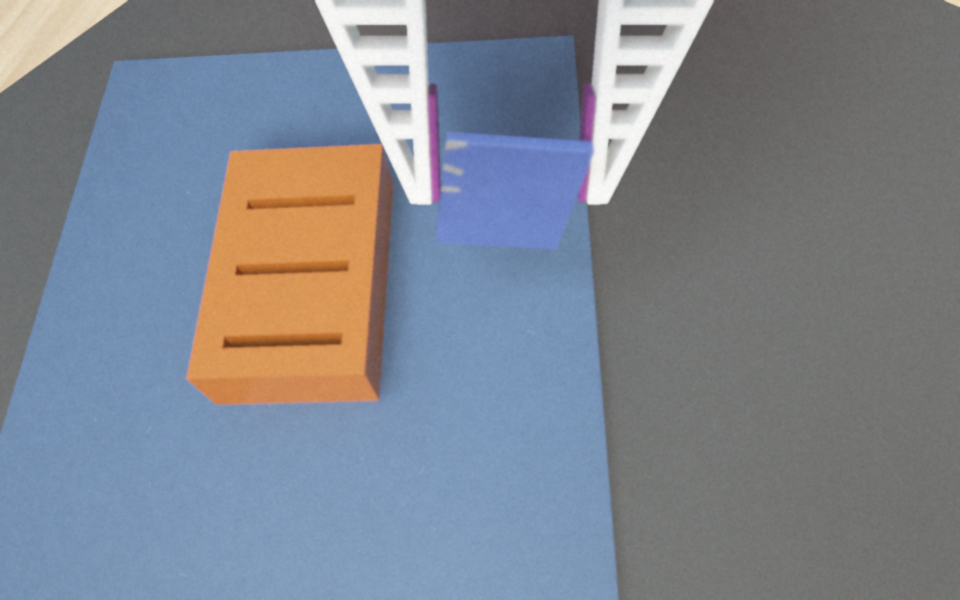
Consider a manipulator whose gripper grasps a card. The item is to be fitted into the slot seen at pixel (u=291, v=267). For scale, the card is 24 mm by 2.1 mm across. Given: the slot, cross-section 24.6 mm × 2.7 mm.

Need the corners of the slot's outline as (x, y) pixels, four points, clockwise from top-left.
[236, 264], [349, 260], [348, 271], [234, 275]
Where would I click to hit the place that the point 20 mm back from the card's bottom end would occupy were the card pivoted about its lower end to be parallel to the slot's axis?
[490, 181]
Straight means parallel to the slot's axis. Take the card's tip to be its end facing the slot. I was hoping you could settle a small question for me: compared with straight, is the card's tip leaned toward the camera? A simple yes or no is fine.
No
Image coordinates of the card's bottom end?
[496, 241]
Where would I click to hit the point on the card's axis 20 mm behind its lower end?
[510, 184]
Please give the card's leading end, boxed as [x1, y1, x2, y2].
[435, 233, 555, 249]
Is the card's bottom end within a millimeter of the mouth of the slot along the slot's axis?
no
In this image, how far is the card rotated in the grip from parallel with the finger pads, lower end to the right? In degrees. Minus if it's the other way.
-6
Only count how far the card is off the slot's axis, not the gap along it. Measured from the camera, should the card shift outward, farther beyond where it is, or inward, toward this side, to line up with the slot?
Outward
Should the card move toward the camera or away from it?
away
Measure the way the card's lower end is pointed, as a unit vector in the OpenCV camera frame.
[-0.11, 0.43, 0.90]
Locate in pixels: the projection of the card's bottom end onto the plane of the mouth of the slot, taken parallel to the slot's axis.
[498, 263]
